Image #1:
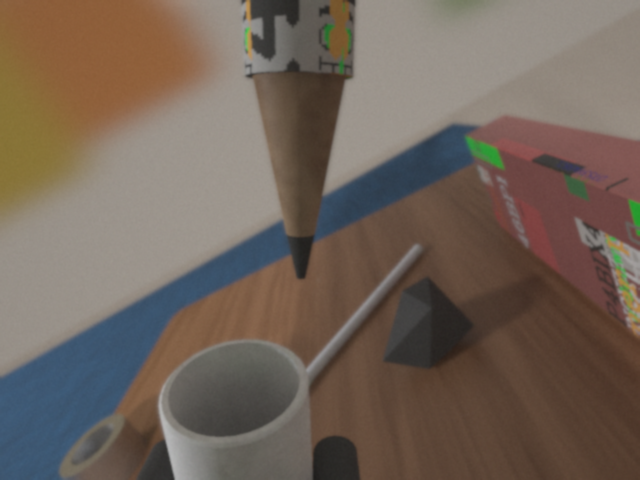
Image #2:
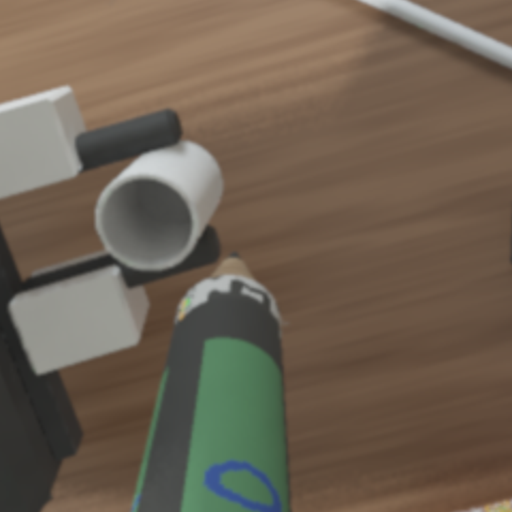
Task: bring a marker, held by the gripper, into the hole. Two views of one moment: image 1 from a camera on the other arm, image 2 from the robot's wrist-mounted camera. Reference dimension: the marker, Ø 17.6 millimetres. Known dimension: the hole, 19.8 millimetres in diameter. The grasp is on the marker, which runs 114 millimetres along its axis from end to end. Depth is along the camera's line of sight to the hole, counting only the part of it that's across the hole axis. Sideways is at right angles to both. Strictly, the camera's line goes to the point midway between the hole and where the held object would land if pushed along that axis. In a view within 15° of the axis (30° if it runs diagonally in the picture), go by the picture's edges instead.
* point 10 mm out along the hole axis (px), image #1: x=228, y=328
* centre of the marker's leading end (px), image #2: x=234, y=255
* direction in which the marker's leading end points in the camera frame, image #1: [-0.01, 0.96, 0.29]
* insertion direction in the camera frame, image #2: [0.00, -0.26, 0.96]
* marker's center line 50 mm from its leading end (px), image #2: x=225, y=364
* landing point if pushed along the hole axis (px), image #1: x=302, y=315
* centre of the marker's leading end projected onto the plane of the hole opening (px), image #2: x=239, y=242
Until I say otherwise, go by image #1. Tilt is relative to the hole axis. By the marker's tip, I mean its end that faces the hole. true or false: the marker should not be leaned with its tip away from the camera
false
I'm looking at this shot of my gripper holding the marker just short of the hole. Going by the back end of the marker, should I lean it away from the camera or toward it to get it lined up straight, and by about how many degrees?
Toward the camera, 6°
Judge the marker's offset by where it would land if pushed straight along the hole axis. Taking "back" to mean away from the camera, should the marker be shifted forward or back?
forward
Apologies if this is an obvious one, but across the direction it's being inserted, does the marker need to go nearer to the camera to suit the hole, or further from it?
nearer
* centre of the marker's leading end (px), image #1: x=301, y=277
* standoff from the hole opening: 8 mm
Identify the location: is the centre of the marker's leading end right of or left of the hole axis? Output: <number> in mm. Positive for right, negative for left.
12
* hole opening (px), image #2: x=147, y=222
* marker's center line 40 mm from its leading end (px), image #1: x=299, y=42
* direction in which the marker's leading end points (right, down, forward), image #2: [-0.12, -0.26, 0.96]
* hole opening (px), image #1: x=235, y=382
